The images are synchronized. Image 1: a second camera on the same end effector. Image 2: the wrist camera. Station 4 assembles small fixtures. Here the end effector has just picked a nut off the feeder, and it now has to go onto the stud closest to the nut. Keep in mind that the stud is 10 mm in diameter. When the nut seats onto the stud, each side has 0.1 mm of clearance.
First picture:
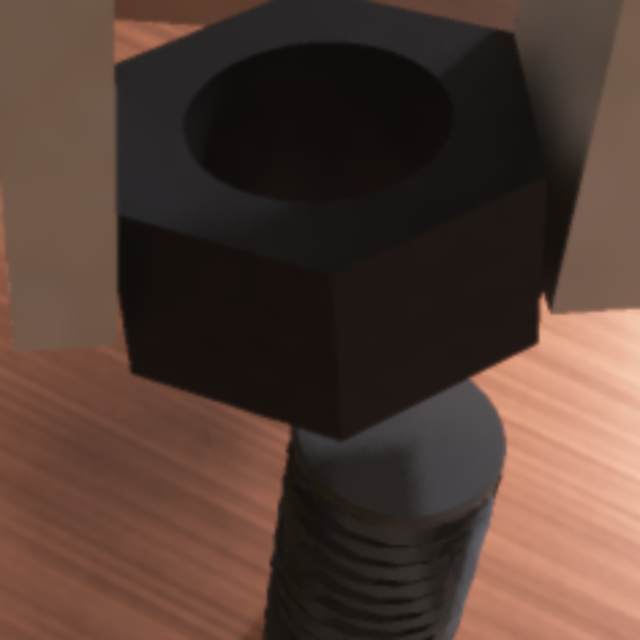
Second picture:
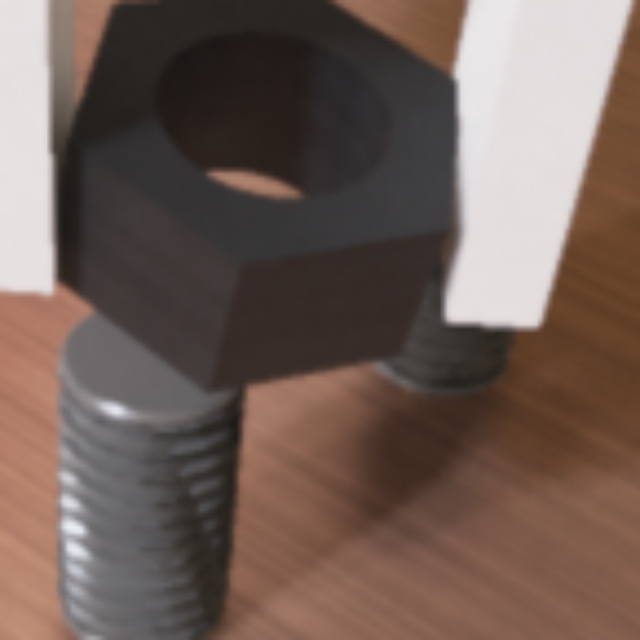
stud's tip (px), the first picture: (399,432)
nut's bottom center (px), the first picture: (326,288)
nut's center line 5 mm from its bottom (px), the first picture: (321,191)
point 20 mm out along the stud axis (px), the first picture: (470,101)
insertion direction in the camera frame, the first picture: [-0.05, 0.58, 0.82]
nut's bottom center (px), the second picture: (239,248)
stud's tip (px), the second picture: (154,353)
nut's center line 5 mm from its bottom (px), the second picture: (259,170)
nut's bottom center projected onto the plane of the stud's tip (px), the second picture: (227,381)
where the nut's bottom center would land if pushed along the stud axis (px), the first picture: (310,406)

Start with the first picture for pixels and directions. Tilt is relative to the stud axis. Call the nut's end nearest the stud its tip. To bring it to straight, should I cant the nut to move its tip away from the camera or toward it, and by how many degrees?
Tip away from the camera, 7°

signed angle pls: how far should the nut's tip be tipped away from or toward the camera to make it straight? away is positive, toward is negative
+7°

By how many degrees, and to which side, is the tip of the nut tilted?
9° to the right

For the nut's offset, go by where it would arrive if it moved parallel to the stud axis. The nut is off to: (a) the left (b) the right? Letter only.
a

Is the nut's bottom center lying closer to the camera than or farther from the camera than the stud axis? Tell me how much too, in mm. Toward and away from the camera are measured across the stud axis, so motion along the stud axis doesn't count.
0.5 mm farther

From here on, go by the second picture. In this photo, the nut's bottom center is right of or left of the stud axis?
right

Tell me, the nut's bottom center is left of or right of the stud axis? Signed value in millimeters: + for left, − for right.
-3.7
